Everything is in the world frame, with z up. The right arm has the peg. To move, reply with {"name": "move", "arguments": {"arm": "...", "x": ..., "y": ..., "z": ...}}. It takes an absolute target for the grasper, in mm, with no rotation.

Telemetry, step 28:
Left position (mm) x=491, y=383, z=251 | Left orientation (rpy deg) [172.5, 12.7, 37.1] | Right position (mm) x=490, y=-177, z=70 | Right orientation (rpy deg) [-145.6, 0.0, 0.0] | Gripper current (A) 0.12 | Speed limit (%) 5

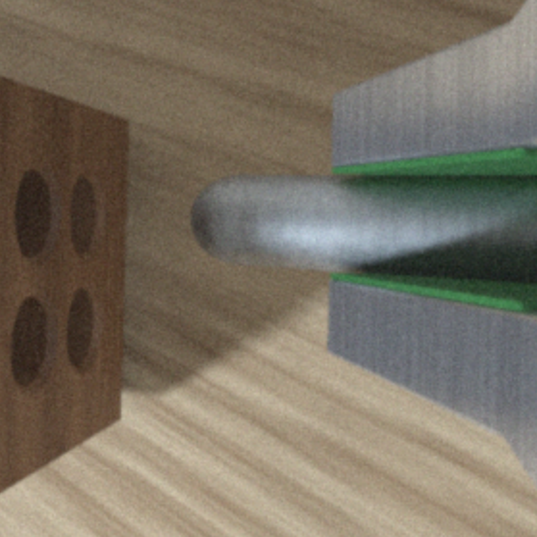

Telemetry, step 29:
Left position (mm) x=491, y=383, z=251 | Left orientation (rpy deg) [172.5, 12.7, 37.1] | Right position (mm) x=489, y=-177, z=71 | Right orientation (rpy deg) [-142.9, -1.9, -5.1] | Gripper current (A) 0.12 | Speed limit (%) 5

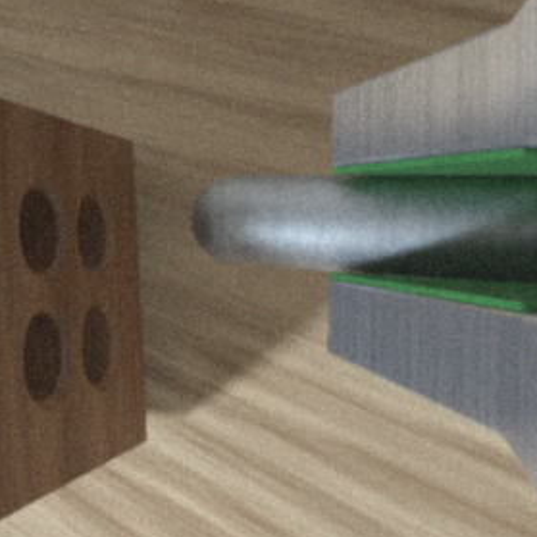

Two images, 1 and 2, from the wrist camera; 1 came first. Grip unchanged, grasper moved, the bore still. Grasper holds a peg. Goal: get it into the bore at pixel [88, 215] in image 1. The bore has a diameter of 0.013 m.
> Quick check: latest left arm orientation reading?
[172.5, 12.7, 37.1]
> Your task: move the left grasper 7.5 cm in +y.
{"name": "move", "arguments": {"arm": "left", "x": 491, "y": 458, "z": 251}}
